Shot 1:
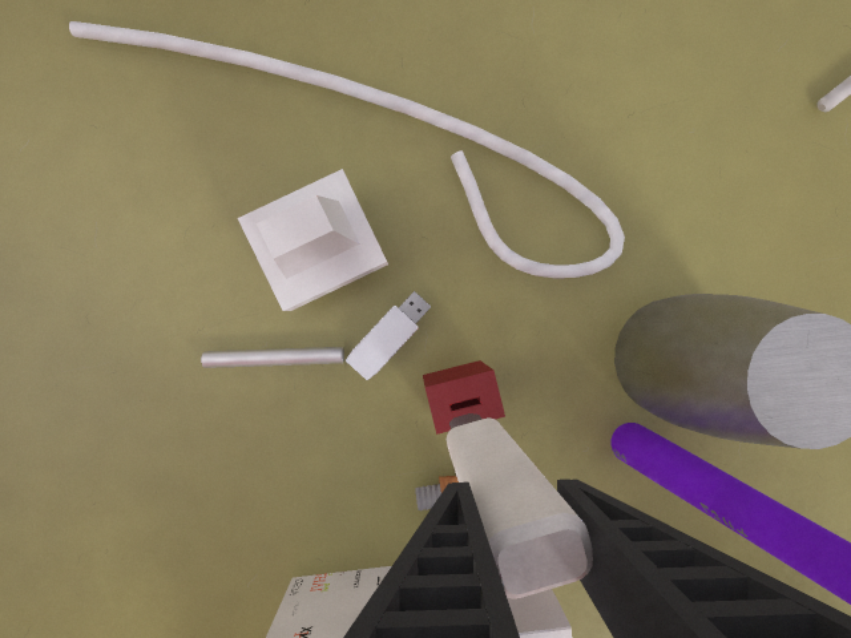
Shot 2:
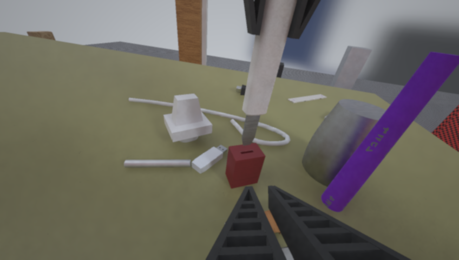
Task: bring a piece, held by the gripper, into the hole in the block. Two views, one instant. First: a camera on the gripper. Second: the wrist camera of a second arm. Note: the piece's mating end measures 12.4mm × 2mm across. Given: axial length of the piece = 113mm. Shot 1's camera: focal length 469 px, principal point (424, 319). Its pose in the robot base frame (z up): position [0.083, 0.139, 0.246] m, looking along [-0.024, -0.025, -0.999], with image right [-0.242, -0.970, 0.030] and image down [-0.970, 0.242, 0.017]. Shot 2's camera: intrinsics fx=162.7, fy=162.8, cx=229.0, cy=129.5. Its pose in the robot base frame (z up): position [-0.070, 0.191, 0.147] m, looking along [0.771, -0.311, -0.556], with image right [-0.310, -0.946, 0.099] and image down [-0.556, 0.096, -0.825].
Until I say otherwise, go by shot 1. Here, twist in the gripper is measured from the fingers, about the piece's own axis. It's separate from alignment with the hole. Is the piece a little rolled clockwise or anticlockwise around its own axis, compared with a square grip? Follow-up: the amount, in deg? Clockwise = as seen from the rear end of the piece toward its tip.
14.0° anticlockwise
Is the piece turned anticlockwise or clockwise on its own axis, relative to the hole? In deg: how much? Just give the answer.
1.2° anticlockwise
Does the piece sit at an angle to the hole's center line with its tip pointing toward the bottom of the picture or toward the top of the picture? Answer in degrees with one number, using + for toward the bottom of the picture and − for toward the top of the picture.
-0.2
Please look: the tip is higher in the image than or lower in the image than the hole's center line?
Lower
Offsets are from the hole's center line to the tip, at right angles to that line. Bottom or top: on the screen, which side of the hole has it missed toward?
bottom
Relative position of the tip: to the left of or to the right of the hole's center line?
Left
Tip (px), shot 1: (462, 416)
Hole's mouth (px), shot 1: (465, 404)
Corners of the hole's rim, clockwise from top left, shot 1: (450, 405), (479, 397), (481, 403), (451, 411)
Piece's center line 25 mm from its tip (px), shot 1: (470, 432)
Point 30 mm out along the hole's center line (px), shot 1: (475, 420)
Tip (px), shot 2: (246, 144)
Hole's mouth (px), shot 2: (247, 151)
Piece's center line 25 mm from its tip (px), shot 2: (251, 122)
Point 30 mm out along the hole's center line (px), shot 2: (252, 126)
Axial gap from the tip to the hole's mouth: 1.10 cm
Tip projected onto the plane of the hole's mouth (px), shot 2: (244, 153)
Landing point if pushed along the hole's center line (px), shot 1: (459, 411)
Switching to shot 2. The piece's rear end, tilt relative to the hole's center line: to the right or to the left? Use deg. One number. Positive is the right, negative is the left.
0.9
